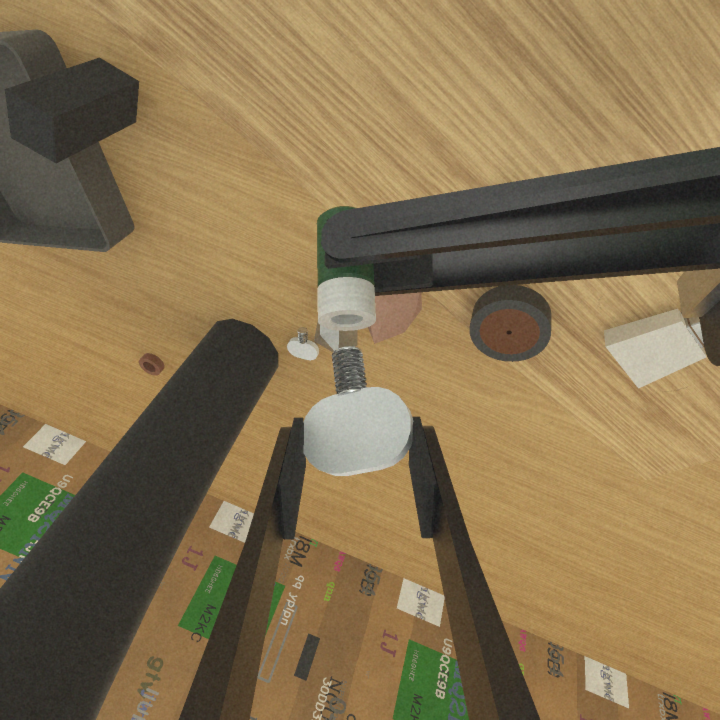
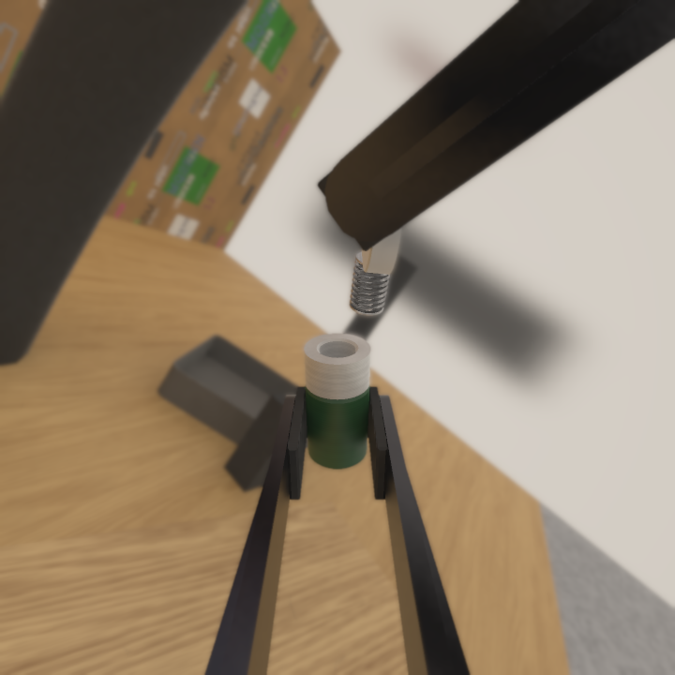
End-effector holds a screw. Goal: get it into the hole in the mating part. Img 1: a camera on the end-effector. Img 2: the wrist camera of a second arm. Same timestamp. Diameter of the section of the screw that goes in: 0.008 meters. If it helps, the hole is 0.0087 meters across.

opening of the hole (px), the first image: [347, 320]
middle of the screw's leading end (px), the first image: [346, 352]
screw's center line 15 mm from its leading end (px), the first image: [354, 409]
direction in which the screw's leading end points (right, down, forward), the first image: [-0.13, -0.91, 0.40]
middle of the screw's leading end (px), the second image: [366, 307]
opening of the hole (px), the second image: [337, 347]
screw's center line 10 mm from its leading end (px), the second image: [372, 265]
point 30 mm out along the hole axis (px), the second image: [337, 216]
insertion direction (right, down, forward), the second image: [0.00, 0.89, 0.45]
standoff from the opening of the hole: 11 mm
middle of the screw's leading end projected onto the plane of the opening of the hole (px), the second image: [364, 351]
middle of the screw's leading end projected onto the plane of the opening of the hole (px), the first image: [345, 311]
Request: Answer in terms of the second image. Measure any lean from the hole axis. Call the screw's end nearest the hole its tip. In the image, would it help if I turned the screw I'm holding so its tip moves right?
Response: Yes
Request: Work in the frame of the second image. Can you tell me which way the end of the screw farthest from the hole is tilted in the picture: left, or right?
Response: Right
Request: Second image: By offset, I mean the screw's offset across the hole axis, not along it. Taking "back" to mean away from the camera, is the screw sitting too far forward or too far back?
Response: too far forward
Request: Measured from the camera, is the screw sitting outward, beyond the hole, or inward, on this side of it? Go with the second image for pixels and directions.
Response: Inward
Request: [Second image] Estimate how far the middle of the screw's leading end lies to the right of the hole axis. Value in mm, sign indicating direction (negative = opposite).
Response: +6
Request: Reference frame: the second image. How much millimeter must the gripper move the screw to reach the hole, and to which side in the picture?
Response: 6 mm to the left
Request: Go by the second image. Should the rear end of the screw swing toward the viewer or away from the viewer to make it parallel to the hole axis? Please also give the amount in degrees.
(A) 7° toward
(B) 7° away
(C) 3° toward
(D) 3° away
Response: B
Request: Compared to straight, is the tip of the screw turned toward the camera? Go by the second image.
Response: No
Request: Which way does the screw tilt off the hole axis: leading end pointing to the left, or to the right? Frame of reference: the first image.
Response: left
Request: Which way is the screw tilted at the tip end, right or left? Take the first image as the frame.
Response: Left
